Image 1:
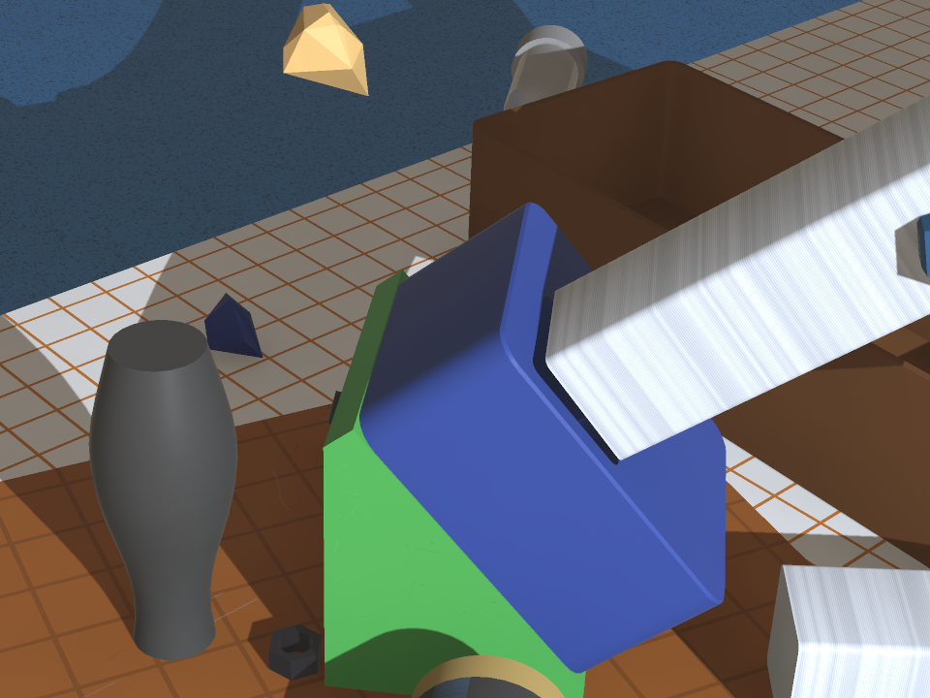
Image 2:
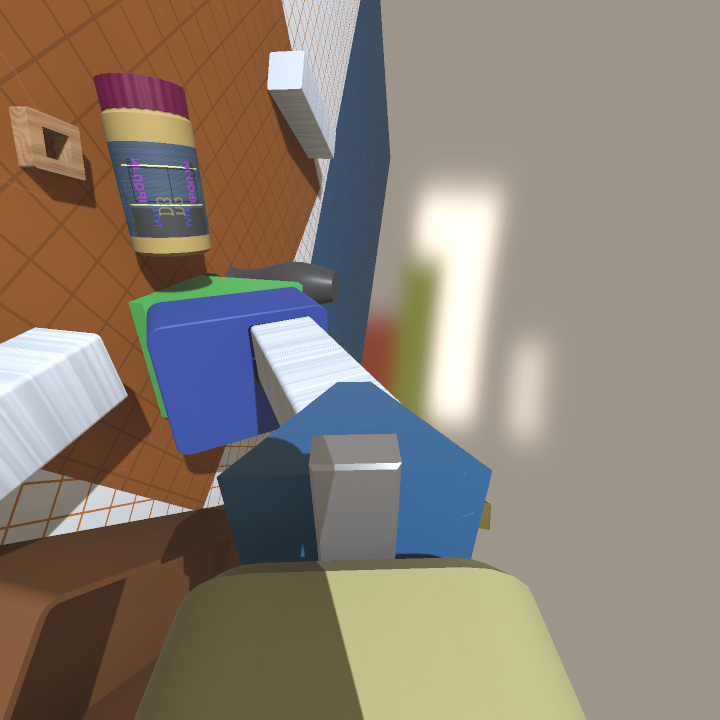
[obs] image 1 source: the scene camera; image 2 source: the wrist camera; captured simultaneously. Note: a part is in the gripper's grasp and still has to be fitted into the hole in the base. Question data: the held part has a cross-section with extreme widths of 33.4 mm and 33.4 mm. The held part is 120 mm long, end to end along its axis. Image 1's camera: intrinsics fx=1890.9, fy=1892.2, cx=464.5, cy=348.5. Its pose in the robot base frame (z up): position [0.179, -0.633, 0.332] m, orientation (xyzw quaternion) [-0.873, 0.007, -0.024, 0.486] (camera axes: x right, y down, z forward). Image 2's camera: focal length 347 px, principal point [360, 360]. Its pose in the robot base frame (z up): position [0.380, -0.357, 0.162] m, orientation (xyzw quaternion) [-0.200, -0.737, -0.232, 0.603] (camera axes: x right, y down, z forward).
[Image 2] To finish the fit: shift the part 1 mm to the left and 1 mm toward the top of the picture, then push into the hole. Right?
Not yet. That move goes the wrong way. Swing the part's rear end 3° to the right, pivoting on its tip. Move the part 1 mm to the left and 1 mm toward the bottom of the picture. Then slide it straight in.
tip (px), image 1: [588, 374]
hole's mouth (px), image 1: [580, 379]
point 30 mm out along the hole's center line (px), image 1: [683, 320]
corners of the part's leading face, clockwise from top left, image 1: [555, 287], [628, 384], [622, 463], [544, 362]
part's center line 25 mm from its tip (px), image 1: [677, 329]
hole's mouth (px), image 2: [282, 349]
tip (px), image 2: [285, 349]
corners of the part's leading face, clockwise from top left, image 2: [249, 326], [311, 315], [315, 368], [259, 381]
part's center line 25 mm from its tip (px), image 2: [298, 367]
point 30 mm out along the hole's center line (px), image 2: [300, 372]
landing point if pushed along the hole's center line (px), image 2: [283, 347]
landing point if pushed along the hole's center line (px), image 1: [578, 380]
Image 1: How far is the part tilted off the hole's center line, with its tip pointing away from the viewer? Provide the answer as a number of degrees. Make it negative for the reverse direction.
-1
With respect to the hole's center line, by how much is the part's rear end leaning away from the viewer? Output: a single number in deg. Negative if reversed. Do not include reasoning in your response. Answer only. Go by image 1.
1
